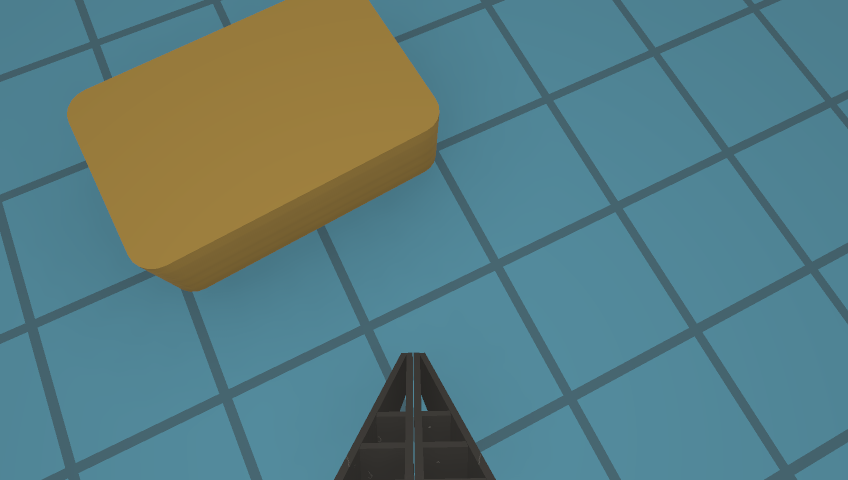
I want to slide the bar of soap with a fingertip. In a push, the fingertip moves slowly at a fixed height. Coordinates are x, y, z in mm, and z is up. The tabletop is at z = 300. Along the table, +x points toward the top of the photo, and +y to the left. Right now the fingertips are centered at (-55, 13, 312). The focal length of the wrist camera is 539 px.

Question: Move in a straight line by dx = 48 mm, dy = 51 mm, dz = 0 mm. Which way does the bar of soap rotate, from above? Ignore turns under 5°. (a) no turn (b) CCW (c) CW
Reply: c

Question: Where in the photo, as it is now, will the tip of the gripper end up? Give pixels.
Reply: (237, 199)
